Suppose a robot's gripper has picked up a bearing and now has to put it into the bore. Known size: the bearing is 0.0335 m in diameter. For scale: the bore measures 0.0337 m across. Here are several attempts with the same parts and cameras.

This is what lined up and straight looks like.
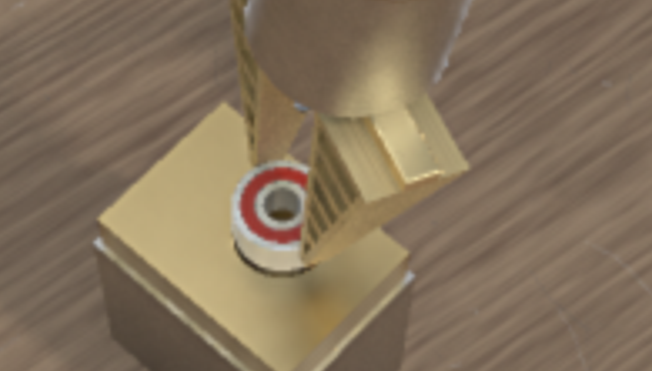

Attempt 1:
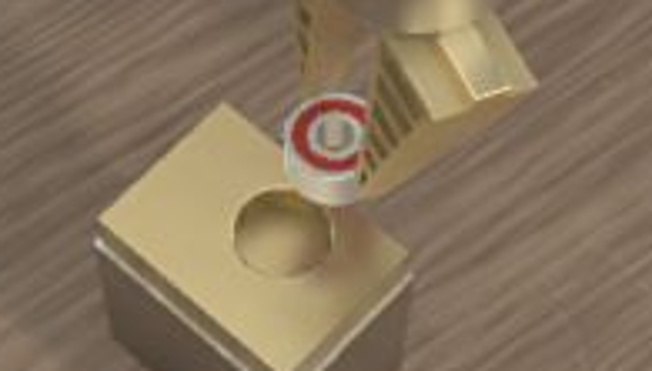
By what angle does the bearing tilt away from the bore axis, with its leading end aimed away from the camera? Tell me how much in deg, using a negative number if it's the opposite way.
-6

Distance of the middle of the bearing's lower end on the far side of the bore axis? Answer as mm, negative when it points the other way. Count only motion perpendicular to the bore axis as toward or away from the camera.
11

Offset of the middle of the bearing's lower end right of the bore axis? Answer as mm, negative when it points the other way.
17

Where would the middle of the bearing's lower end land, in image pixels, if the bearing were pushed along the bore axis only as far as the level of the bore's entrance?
(333, 203)

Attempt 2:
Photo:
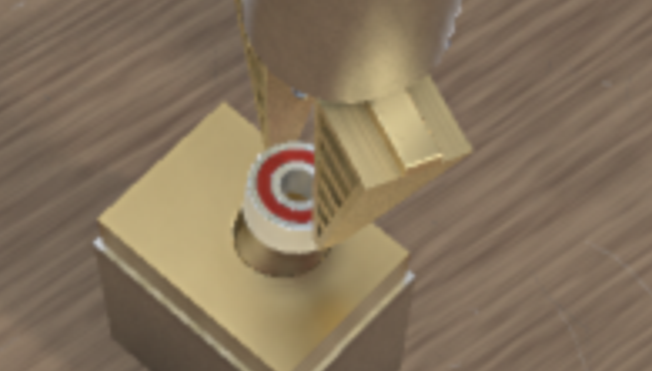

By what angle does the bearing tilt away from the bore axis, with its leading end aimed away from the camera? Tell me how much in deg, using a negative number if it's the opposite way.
-3

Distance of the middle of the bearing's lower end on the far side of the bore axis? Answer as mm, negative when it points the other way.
2

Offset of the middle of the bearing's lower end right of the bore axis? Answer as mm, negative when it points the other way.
3

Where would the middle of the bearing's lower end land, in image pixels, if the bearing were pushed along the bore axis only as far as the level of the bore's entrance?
(292, 227)

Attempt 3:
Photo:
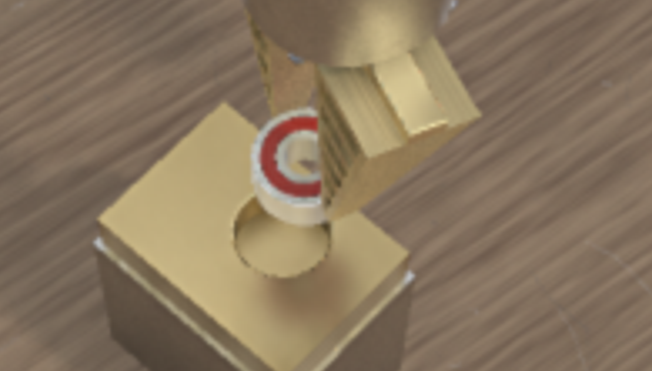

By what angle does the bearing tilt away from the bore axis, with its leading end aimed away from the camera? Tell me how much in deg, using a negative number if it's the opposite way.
3

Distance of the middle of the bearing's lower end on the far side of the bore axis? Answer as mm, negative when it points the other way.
-1

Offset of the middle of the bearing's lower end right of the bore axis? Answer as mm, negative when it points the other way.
7

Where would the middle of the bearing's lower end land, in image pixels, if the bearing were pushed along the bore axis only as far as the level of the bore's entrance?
(303, 235)

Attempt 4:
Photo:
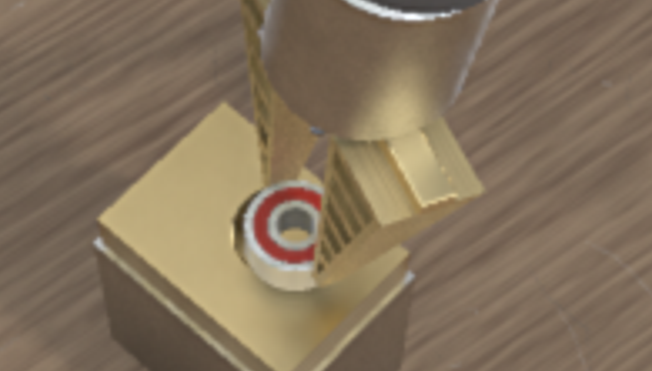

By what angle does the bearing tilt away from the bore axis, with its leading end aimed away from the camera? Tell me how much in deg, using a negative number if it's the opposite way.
0

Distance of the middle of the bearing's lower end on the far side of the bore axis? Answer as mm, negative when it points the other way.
-7

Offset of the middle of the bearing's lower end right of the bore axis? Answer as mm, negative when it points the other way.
4

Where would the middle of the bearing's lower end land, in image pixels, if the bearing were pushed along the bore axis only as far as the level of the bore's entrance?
(294, 249)

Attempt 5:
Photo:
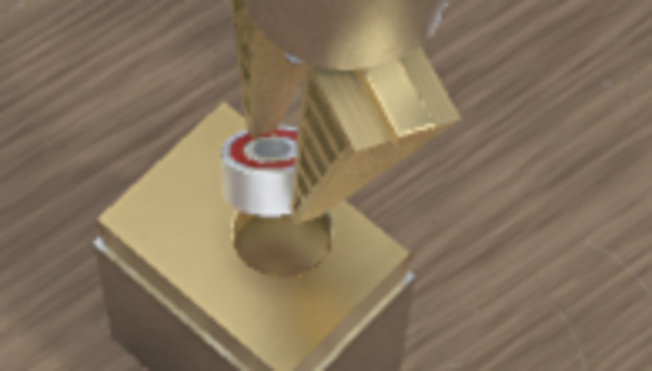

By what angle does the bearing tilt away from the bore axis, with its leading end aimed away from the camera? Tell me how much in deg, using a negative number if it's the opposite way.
-33

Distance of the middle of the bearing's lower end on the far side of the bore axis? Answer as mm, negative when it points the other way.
6

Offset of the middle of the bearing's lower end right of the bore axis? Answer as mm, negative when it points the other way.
-3

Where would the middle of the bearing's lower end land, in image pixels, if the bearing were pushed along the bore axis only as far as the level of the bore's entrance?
(273, 216)

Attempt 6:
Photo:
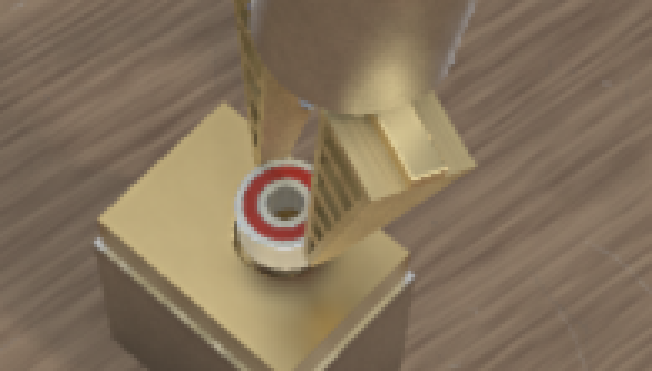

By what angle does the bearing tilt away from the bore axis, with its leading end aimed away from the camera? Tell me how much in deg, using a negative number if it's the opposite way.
-2

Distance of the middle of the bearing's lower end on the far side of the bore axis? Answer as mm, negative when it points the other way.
-3

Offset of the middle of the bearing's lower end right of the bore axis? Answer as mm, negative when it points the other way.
2

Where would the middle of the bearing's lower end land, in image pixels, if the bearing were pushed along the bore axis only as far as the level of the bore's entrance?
(287, 238)

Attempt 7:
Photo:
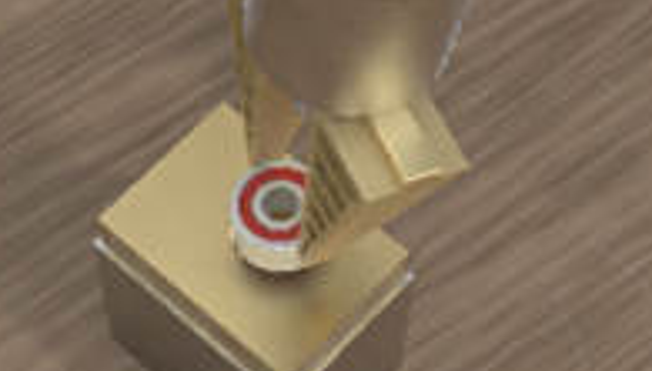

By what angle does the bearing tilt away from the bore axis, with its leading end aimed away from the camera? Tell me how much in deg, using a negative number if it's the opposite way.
-2

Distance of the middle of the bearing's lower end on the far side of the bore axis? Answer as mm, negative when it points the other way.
-3

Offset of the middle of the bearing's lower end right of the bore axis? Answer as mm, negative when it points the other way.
0

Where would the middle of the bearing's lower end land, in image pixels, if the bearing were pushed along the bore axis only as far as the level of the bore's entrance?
(281, 239)
